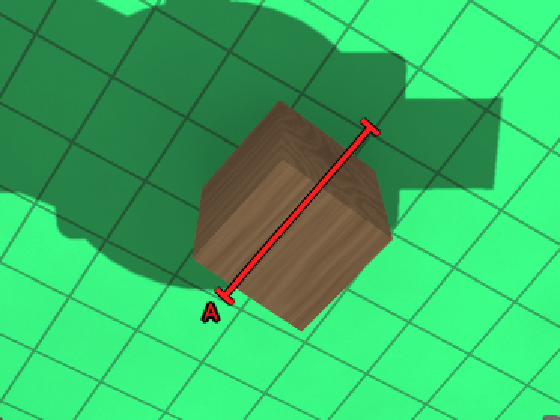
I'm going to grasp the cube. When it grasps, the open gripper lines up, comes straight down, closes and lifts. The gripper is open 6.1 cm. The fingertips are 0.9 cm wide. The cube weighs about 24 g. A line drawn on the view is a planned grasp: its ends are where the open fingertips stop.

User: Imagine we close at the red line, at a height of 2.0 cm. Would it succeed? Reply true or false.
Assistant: true
